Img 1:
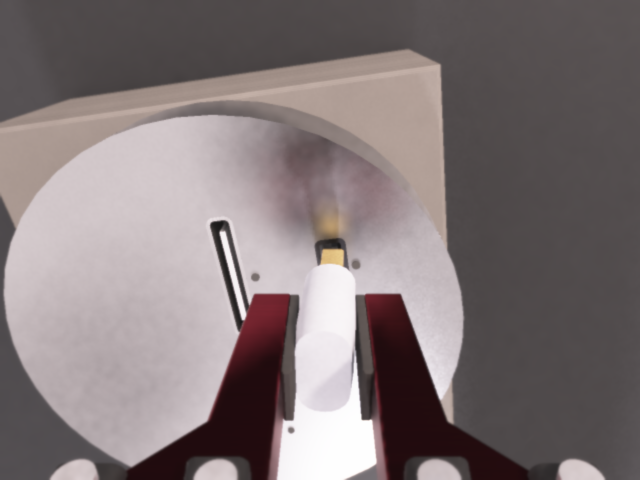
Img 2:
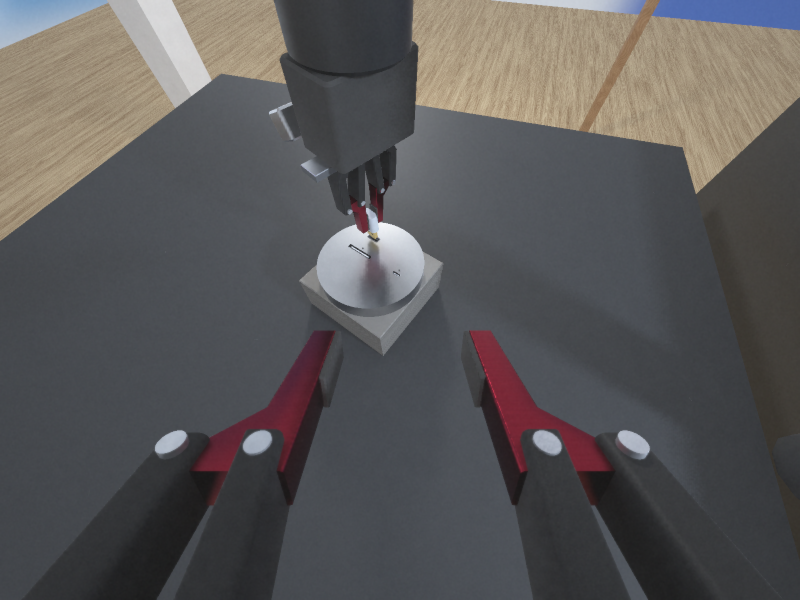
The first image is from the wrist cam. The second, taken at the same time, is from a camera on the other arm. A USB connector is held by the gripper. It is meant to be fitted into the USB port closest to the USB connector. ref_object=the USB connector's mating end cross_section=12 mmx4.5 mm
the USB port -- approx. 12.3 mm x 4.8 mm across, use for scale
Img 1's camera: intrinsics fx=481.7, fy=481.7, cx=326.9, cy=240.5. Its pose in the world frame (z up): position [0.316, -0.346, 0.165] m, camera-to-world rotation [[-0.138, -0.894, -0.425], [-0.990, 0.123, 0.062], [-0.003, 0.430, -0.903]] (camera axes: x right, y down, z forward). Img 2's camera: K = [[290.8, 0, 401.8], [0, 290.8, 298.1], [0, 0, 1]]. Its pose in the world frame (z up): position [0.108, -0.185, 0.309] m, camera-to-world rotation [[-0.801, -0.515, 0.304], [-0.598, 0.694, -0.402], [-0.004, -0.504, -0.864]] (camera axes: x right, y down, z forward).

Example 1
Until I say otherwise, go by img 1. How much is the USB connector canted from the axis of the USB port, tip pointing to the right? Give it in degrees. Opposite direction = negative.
3
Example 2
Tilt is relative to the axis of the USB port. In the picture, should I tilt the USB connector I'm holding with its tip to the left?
Yes
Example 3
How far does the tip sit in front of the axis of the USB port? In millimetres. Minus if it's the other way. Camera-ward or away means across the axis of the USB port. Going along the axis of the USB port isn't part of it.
0.8
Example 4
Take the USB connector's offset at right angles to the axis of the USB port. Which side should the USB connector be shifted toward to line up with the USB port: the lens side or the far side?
the far side
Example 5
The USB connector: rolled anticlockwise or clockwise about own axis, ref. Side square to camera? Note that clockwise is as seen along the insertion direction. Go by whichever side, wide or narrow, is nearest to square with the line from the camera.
Anticlockwise
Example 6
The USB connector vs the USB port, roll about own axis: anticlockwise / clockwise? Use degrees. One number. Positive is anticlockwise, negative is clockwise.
-8
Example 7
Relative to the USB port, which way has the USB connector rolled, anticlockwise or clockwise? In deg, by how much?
8° clockwise
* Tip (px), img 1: [333, 273]
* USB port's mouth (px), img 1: [333, 267]
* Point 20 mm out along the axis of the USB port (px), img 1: [334, 317]
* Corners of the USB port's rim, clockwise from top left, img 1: [319, 244], [340, 242], [347, 289], [326, 291]
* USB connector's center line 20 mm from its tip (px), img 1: [327, 327]
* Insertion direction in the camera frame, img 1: [0.00, -0.43, 0.90]
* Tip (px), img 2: [372, 235]
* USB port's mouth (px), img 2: [373, 238]
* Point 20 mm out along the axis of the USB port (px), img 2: [372, 224]
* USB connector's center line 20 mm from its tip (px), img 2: [370, 222]
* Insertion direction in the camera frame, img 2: [0.00, 0.50, 0.86]
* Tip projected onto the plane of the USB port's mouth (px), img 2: [373, 237]
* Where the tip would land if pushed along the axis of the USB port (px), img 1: [332, 264]
